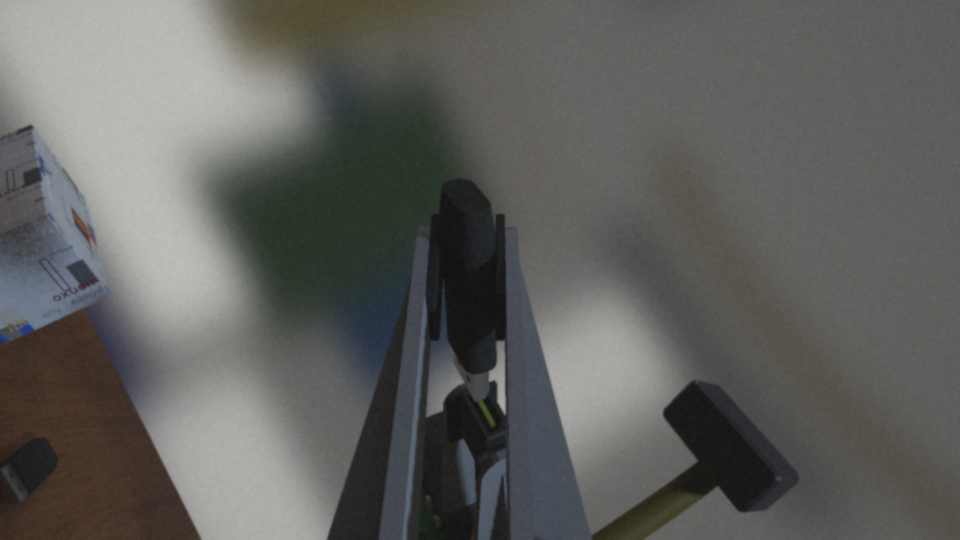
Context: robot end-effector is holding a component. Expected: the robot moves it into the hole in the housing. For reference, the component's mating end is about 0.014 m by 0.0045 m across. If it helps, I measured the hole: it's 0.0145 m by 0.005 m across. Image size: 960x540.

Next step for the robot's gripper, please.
Tilt the component's tail end 10° nearer to the camera, pivoting on its tip. Roll it 3° anticlockwise, as seen from its tail end. Shift the component 3.0 mm to the right and 7.3 mm further from the camera. Then slide it straight in.
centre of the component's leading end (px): (472, 380)
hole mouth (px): (485, 408)
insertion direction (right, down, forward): [0.01, 0.71, 0.71]
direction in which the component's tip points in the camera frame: [0.02, 0.82, 0.57]
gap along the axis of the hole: 23.5 mm
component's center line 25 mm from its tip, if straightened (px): (470, 310)
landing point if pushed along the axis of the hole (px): (474, 432)
